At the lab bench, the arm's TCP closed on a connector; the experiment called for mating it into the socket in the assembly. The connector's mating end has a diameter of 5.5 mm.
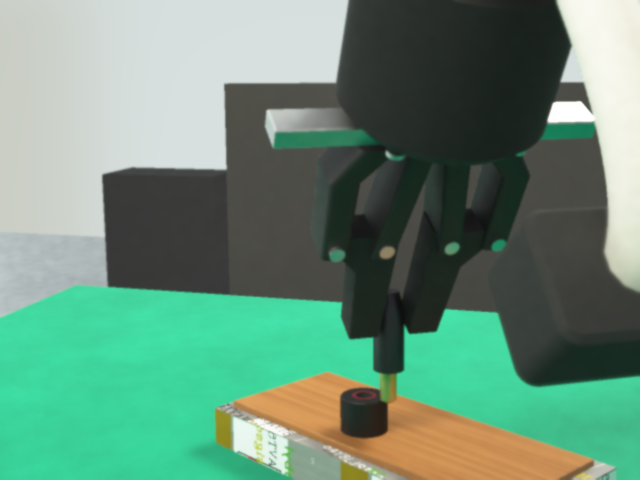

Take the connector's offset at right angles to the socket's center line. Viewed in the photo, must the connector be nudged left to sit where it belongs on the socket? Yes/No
Yes
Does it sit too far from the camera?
No.
